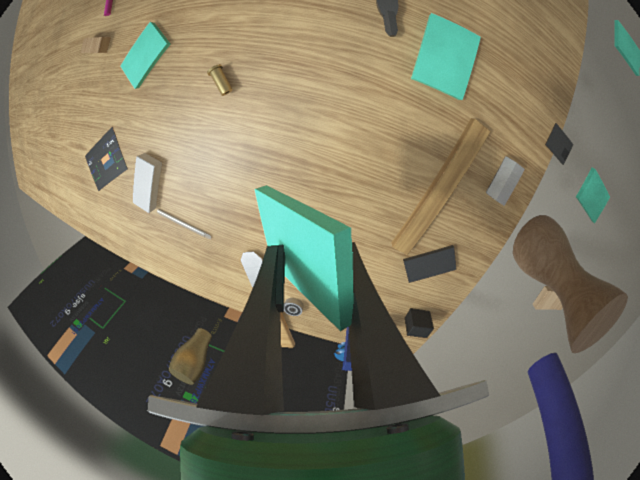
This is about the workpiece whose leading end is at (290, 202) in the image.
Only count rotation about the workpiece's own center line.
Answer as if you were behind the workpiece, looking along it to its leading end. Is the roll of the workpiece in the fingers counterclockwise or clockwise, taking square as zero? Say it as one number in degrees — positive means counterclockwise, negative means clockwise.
-32
